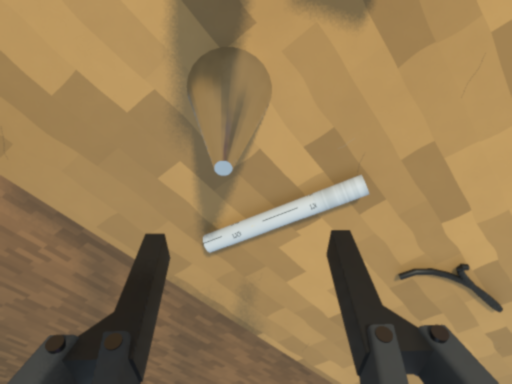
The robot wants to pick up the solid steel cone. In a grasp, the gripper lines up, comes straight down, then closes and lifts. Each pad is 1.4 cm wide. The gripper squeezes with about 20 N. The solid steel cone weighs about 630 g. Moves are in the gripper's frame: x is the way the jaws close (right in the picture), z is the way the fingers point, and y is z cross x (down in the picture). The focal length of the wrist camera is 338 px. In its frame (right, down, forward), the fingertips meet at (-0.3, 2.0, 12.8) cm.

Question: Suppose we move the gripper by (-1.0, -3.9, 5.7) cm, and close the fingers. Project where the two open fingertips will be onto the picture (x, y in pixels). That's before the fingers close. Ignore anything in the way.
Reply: (153, 89) and (292, 87)

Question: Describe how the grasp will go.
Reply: The fingers miss it, and close on air.

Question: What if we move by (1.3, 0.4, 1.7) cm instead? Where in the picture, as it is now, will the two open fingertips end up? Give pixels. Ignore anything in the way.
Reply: (207, 222) and (351, 220)

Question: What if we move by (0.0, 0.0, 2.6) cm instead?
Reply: (178, 202) and (316, 199)

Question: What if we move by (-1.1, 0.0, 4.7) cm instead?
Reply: (161, 174) and (287, 173)

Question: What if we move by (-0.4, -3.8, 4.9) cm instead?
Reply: (164, 98) and (308, 96)
